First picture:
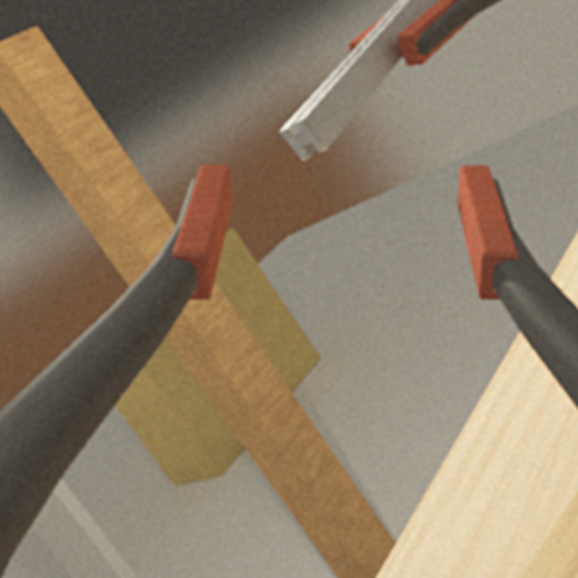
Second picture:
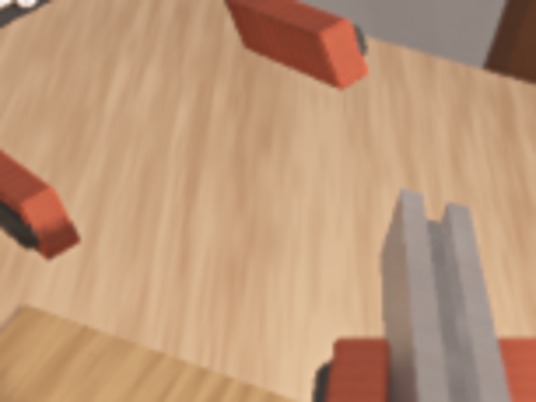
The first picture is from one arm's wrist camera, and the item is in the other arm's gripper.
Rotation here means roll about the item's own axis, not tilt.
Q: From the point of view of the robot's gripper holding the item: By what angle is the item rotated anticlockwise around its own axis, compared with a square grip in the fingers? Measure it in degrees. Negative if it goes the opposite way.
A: -17
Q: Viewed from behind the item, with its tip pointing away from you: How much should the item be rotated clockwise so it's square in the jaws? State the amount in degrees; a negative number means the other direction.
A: -17
